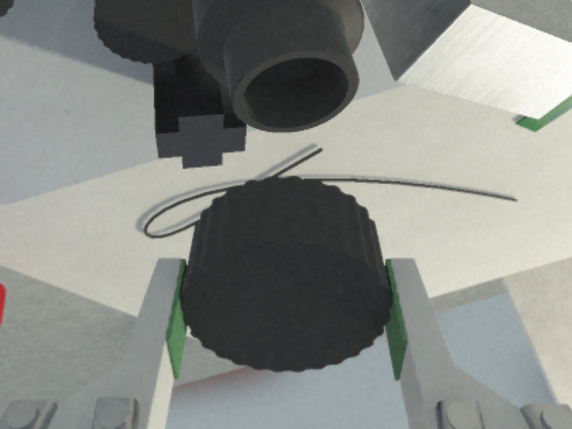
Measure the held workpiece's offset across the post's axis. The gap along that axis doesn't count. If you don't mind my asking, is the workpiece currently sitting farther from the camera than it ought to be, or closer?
closer

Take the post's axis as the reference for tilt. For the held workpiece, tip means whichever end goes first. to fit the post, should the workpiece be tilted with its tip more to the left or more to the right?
left

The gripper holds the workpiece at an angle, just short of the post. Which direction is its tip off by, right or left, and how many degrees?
Right, 7 degrees

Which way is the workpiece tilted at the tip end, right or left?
Right

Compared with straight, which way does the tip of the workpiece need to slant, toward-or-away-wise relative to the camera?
Toward the camera

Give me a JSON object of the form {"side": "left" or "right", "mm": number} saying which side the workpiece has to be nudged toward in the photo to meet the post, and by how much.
{"side": "right", "mm": 11.4}
